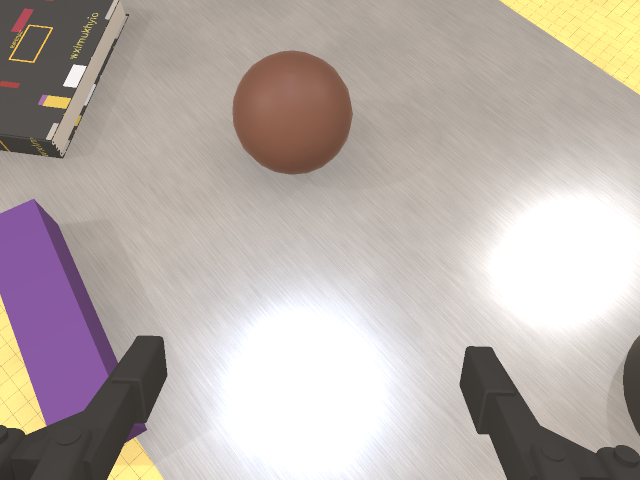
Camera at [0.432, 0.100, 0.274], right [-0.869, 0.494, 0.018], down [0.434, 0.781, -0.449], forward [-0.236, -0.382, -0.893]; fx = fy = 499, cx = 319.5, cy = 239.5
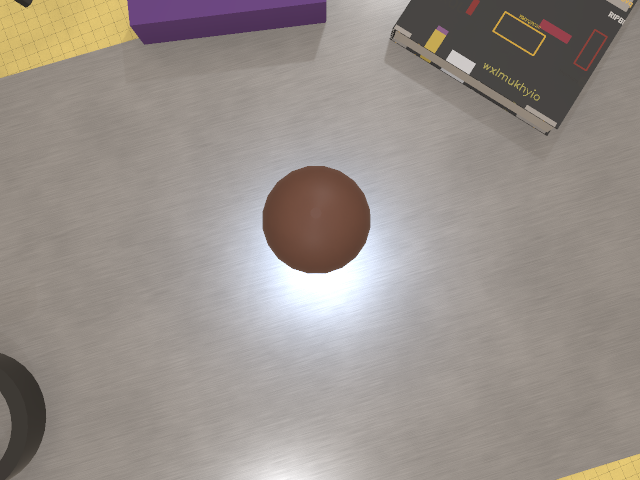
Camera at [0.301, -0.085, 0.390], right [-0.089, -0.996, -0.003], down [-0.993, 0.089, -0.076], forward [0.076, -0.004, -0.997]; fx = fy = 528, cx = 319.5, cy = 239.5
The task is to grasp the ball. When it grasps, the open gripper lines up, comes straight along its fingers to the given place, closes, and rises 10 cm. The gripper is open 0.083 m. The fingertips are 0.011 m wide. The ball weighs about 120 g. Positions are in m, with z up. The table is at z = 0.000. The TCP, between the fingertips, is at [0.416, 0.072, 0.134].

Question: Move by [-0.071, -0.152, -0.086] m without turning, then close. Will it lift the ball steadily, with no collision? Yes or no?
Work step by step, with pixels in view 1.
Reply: Open fingertips: [219, 105] and [361, 110]
Their height above the table: 0.048 m
Way in: clear.
The fingers overlap it by 0.024 m from their tips.
Width at the pads: 0.067 m
Once gripped, the pads press on it about 15° from head-on.
Weight: about 120 g
Center of mass: [292, 114]
The pads can hold that.
Answer: Yes

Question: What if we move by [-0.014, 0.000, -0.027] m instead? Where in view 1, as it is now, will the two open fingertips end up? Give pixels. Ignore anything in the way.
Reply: [225, 356] and [472, 364]

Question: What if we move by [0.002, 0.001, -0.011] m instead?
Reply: [169, 373] and [448, 382]

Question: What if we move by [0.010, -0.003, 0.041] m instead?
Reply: [62, 321] and [469, 334]

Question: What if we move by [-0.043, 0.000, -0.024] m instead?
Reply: [302, 312] and [543, 319]
